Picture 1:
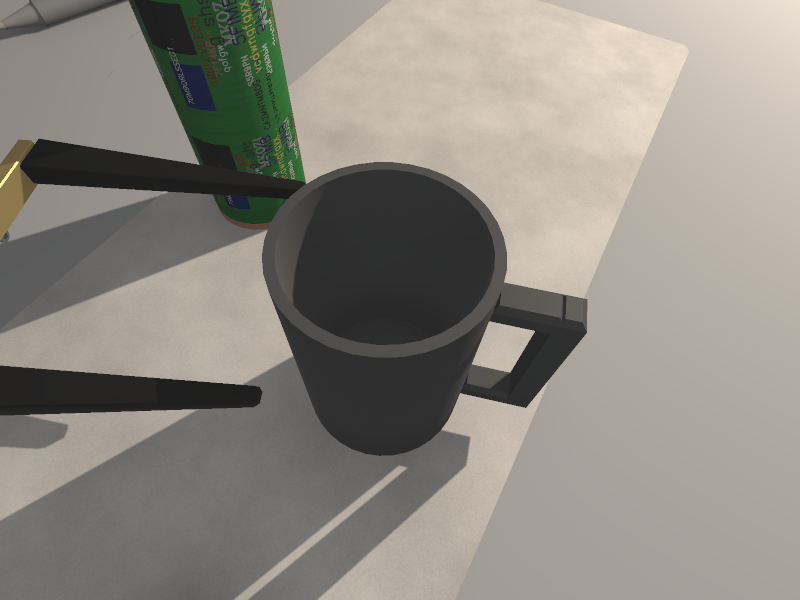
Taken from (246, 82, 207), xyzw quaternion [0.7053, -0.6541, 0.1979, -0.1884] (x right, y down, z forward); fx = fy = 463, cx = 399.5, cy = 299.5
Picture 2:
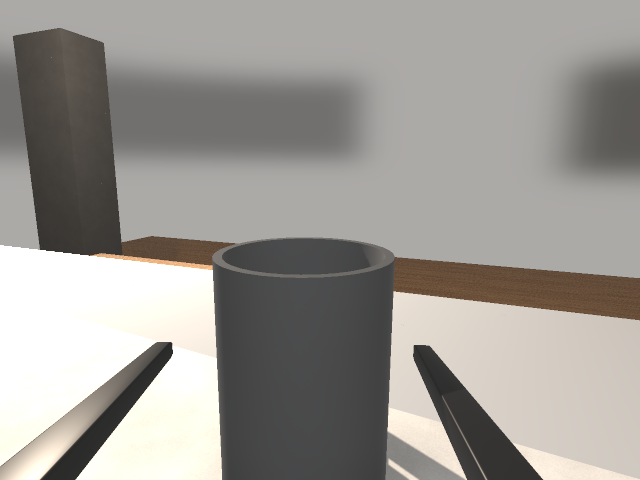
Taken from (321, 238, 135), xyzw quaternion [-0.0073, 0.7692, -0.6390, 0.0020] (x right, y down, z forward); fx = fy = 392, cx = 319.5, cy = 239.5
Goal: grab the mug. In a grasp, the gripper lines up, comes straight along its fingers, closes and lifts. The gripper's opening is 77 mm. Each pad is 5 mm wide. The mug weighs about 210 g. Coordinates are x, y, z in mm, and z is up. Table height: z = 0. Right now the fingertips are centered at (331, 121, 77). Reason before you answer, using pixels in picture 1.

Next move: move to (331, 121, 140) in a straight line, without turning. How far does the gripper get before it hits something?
Path of the gripper's tip: (286, 279) to (236, 119)
Height above the table: 77 mm to 140 mm
Nothing is in the way.
Answer: All the way
